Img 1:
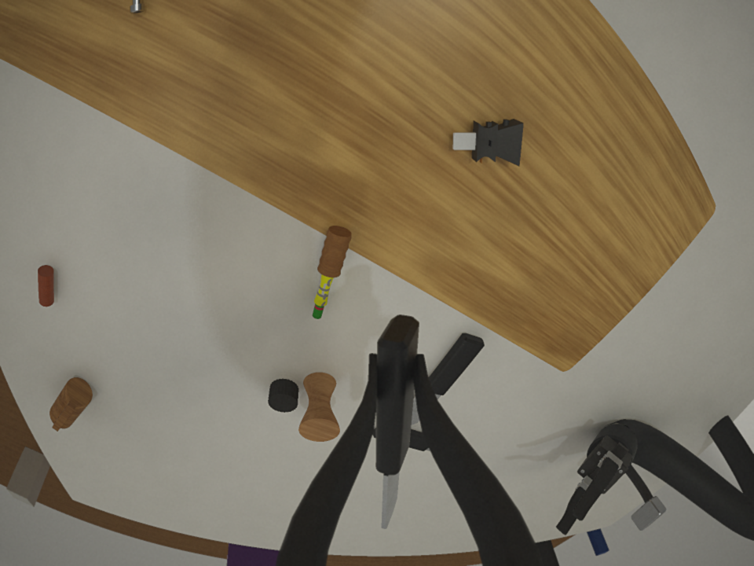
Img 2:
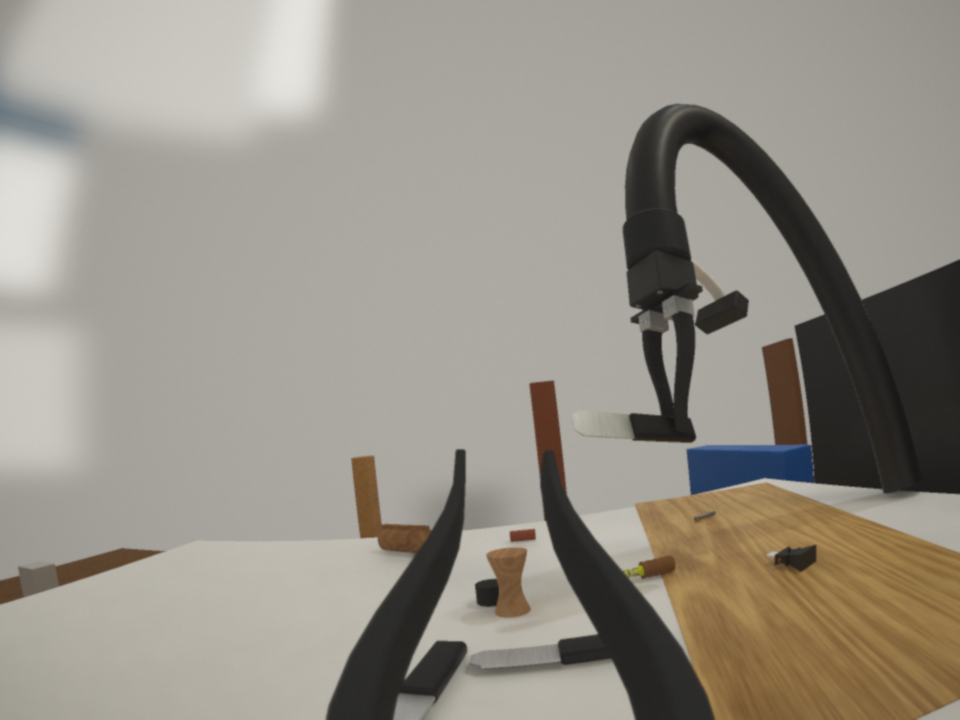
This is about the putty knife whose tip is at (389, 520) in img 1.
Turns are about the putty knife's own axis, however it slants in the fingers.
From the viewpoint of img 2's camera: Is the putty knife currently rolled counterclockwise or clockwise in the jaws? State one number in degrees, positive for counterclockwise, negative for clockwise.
18.4

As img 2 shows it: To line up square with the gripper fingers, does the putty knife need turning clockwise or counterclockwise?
clockwise
